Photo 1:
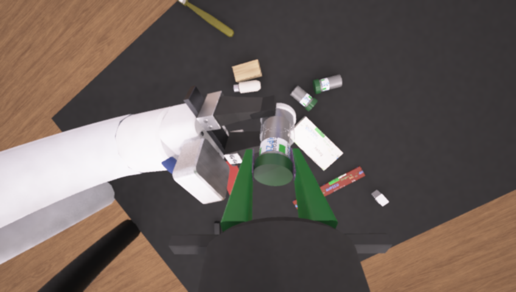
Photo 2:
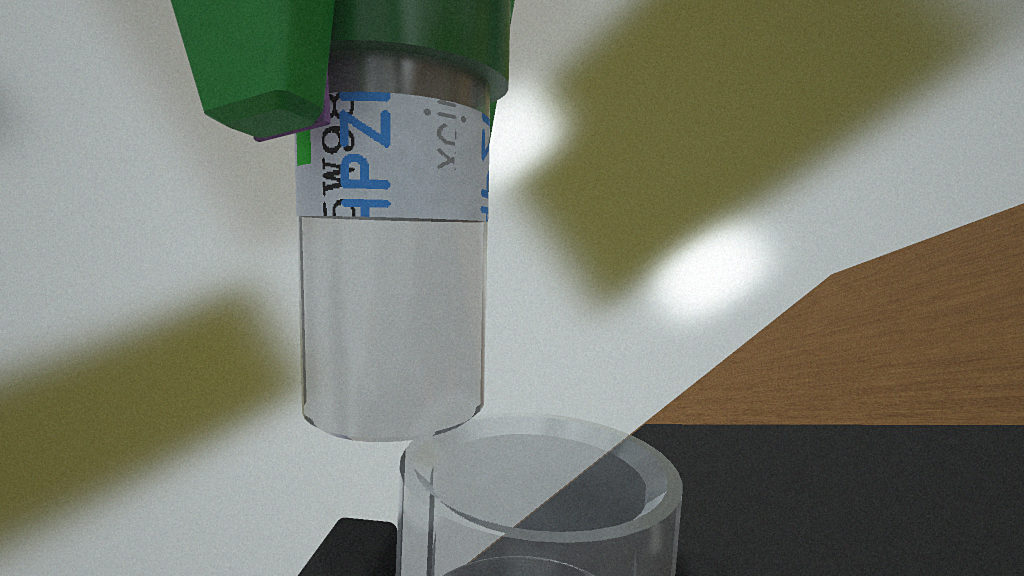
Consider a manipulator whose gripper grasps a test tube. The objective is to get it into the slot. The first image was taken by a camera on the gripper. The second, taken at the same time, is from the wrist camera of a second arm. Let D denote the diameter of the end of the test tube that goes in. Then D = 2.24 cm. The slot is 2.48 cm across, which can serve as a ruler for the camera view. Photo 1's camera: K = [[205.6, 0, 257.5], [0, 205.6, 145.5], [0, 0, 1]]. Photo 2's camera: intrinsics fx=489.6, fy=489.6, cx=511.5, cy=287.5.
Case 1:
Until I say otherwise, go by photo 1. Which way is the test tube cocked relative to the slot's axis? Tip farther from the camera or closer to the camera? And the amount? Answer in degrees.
farther, 1.1°
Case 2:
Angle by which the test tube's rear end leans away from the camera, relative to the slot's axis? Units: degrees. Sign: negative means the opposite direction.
-1.1
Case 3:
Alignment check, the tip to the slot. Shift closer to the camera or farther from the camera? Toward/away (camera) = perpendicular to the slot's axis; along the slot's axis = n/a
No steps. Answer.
farther
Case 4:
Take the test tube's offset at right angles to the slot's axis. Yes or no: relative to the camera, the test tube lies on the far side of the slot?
No
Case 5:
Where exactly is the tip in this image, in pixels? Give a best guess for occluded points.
(277, 125)
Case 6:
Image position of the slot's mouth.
(277, 138)
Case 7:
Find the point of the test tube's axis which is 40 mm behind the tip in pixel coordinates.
(273, 164)
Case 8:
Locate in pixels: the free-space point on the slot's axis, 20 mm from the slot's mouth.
(276, 155)
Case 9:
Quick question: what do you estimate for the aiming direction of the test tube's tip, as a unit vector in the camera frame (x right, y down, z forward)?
[0.12, -0.75, 0.65]
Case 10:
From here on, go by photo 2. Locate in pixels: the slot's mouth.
(539, 459)
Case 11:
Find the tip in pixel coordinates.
(397, 408)
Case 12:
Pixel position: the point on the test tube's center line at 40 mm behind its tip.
(396, 83)
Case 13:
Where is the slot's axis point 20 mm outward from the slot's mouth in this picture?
(549, 288)
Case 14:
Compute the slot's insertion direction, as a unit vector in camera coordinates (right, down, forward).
[-0.05, 0.99, 0.09]
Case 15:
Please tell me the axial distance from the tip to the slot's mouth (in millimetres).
3 mm
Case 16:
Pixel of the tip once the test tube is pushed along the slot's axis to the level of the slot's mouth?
(396, 431)
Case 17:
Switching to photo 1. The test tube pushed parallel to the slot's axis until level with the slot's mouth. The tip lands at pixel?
(277, 123)
